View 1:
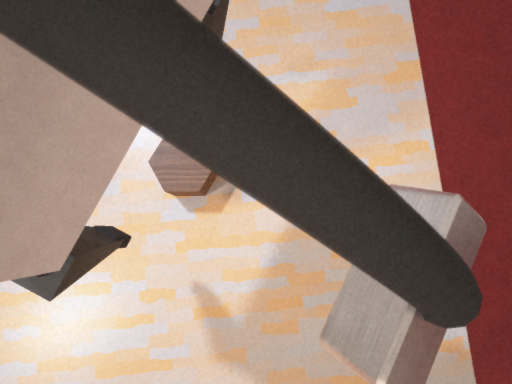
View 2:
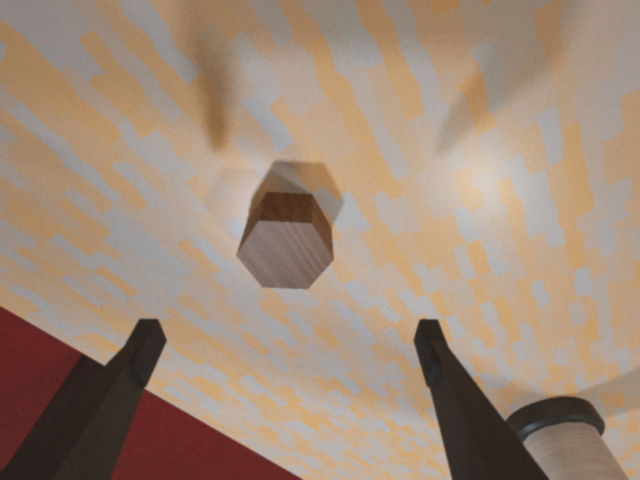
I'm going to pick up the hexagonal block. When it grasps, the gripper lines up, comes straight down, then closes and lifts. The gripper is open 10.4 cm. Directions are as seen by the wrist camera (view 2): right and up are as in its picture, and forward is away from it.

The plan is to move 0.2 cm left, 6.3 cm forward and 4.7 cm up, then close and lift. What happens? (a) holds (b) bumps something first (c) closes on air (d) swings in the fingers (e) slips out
a

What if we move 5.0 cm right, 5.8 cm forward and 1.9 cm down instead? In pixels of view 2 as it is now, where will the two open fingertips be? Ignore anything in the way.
(295, 335) and (471, 335)

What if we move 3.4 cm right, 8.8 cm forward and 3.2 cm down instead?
(275, 340) and (427, 340)

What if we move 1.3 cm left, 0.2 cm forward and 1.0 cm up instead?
(134, 304) and (384, 304)

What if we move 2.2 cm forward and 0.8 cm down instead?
(185, 333) and (402, 333)

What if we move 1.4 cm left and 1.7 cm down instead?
(129, 370) and (381, 370)

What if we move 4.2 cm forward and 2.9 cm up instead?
(200, 254) and (393, 255)

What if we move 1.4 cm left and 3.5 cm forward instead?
(168, 310) and (369, 310)

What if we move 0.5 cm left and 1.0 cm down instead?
(151, 353) and (403, 353)
